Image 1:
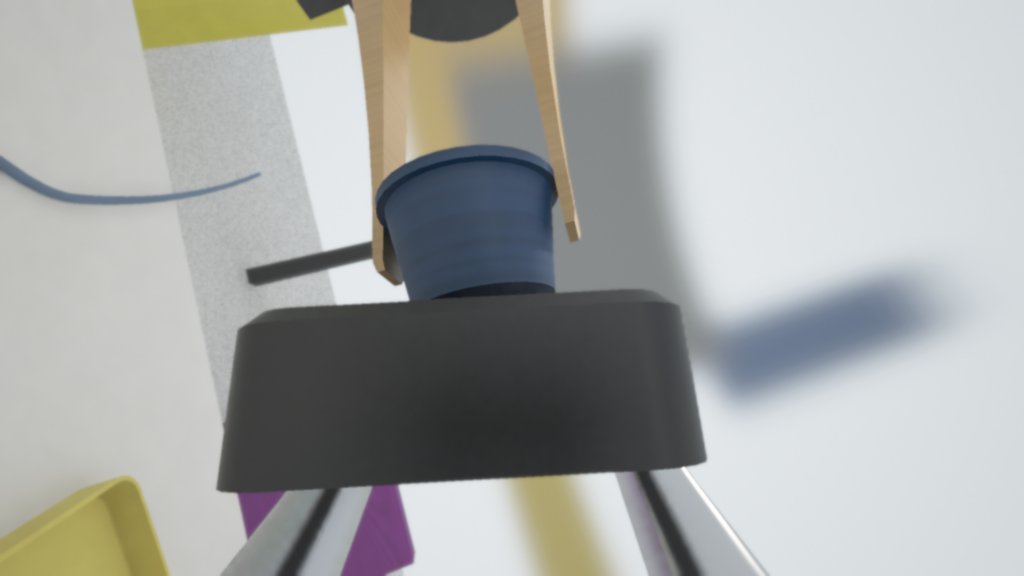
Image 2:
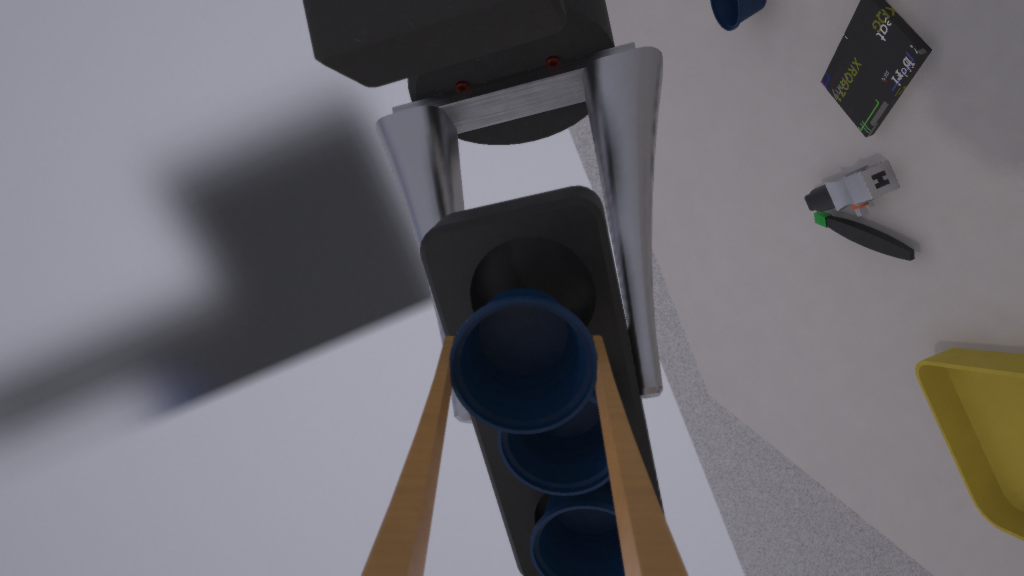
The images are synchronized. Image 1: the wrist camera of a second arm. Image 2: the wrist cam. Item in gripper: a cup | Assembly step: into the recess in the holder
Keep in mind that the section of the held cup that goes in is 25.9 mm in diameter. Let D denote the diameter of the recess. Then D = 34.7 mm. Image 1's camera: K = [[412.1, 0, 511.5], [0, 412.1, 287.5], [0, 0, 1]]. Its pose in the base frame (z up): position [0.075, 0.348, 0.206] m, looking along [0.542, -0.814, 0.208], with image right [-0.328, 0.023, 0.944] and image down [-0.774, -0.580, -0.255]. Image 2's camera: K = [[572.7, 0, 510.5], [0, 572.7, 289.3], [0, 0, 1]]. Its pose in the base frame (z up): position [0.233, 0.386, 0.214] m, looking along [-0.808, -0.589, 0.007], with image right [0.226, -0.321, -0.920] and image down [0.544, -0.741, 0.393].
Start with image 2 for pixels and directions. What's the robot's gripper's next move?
Tilt the cup's back end 6° to the left and 4° further from the camera, pivoting on its leading end. Shift the cup 8.1 mm nearer to the camera. Then guide it straight in.
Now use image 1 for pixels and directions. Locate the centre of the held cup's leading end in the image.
(485, 304)
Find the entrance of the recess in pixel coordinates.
(461, 334)
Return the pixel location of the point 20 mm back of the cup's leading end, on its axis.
(469, 206)
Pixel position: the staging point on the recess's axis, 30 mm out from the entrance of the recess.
(458, 170)
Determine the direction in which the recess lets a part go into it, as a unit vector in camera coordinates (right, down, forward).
[0.05, 0.96, -0.28]
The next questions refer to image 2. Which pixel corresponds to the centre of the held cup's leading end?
(523, 333)
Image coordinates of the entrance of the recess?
(532, 297)
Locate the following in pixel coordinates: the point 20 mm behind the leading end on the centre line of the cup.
(523, 366)
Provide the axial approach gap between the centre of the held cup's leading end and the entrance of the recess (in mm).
6.5 mm
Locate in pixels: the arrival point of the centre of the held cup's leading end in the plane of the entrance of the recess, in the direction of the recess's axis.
(525, 323)
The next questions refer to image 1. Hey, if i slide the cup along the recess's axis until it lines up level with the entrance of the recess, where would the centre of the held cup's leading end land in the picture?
(486, 340)
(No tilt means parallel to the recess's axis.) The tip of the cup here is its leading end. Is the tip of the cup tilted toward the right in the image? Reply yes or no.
yes
